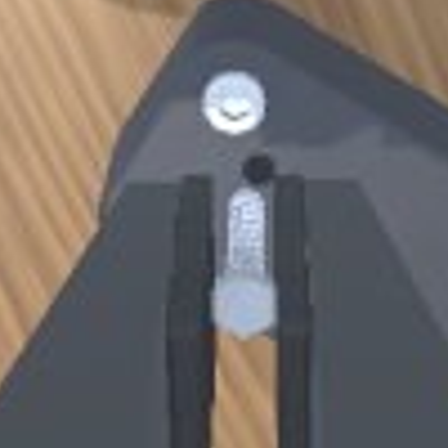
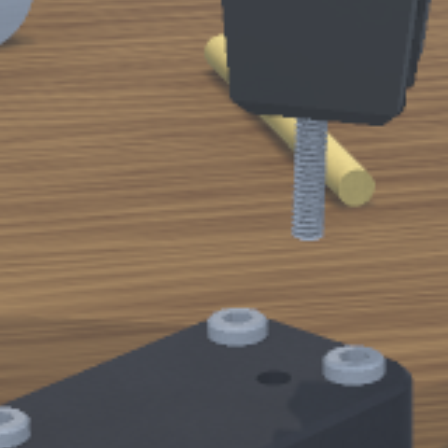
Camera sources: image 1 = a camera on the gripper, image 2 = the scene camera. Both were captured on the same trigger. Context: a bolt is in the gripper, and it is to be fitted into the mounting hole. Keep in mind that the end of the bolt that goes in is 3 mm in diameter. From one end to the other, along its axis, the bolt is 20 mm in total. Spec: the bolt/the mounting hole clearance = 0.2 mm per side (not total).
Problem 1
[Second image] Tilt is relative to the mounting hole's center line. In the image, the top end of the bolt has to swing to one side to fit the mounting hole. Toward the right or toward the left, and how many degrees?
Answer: Toward the left, 3°
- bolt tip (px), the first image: (246, 205)
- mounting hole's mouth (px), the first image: (259, 170)
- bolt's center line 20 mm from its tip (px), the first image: (244, 308)
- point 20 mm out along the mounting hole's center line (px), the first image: (251, 270)
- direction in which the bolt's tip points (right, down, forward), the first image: [0.00, -0.42, 0.91]
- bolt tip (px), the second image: (307, 234)
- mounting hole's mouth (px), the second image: (273, 378)
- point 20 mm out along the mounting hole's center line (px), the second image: (269, 176)
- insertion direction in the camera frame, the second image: [-0.03, 0.93, 0.38]
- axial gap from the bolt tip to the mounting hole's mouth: 14 mm
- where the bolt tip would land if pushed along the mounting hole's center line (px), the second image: (309, 377)
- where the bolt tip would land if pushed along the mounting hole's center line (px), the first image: (252, 138)
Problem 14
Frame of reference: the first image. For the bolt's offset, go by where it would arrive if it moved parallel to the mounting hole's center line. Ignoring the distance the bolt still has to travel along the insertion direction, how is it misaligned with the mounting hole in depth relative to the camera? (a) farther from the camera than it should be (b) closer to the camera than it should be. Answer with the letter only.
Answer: b
